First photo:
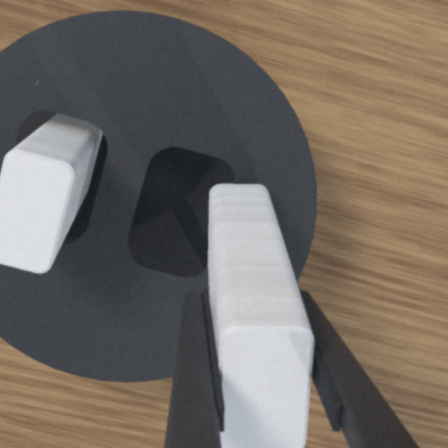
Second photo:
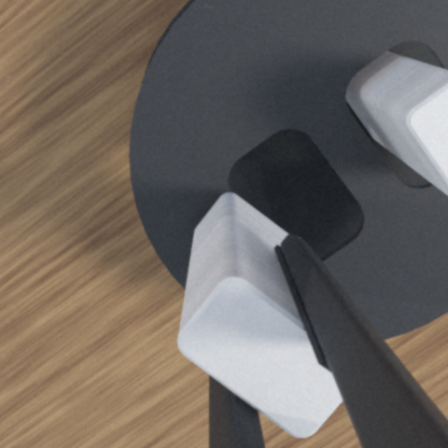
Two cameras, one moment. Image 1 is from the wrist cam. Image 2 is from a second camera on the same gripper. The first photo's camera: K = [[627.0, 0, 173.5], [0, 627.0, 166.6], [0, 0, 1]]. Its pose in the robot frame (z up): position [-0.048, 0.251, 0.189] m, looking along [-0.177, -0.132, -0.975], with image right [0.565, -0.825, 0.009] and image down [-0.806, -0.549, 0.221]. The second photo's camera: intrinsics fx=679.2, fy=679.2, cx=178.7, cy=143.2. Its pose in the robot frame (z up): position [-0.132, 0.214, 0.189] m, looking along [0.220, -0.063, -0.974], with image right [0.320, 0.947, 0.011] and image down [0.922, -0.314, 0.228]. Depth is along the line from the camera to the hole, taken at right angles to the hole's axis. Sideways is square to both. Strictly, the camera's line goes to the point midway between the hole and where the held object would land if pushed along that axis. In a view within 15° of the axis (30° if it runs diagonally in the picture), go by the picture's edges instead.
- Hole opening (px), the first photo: (180, 213)
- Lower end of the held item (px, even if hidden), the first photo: (237, 229)
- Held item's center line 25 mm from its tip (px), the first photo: (246, 286)
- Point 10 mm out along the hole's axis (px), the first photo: (181, 227)
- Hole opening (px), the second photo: (296, 200)
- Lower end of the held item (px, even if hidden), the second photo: (250, 243)
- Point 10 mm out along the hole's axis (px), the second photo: (305, 216)
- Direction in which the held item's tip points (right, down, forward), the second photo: [0.06, -0.13, 0.99]
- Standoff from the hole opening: 2.8 mm
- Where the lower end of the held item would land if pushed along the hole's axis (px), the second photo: (249, 238)
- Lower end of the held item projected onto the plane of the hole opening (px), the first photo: (236, 225)
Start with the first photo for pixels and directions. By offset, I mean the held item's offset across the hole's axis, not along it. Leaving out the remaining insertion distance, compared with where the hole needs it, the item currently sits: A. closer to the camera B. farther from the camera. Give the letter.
B
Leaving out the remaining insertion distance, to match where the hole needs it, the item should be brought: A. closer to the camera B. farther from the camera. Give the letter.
A
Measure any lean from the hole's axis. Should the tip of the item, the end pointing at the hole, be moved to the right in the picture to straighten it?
No
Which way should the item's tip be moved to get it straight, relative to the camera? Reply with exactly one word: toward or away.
away
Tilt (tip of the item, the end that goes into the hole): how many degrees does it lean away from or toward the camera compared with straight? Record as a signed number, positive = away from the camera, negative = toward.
-6°
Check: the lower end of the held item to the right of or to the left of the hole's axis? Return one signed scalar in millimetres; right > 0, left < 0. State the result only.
11.9
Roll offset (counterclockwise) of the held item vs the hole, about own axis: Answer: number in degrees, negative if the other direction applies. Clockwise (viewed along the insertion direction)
16
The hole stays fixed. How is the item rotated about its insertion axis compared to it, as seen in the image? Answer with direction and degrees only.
counterclockwise 16 degrees
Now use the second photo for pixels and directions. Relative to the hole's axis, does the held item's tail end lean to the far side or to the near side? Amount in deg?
7° to the near side
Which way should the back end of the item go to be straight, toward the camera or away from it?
Away from the camera, by 7°.
